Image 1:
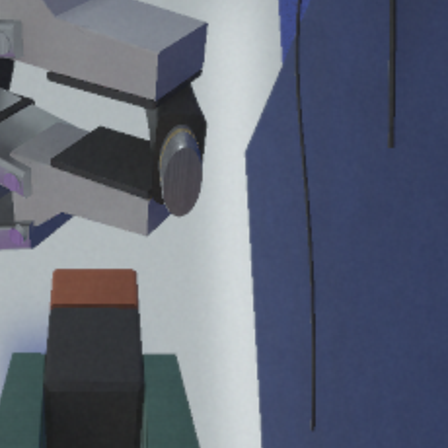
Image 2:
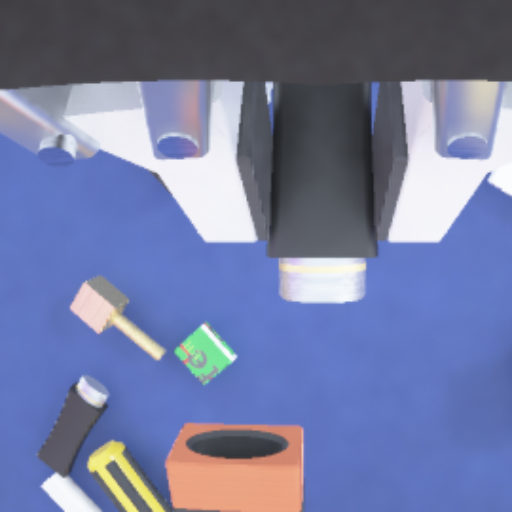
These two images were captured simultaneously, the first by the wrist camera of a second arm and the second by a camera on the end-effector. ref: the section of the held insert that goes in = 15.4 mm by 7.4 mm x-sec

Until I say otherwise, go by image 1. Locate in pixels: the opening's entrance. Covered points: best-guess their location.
[94, 317]
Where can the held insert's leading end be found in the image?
[182, 183]
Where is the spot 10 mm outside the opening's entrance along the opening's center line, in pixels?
[94, 281]
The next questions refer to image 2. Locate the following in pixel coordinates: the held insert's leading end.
[322, 297]
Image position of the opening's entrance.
[236, 443]
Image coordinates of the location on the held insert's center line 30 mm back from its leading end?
[322, 127]
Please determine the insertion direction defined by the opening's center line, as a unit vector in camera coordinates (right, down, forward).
[0.00, 0.96, 0.28]
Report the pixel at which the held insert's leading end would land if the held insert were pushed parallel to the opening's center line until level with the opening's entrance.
[322, 401]
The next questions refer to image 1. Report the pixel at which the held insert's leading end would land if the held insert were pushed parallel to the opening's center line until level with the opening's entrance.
[194, 251]
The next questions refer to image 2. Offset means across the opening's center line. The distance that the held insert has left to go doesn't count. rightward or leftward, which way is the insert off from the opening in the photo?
rightward
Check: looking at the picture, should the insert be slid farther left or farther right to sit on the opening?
Farther left
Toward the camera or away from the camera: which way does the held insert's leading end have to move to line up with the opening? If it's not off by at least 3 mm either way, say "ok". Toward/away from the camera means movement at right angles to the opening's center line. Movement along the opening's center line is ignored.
toward
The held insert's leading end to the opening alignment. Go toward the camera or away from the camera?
toward
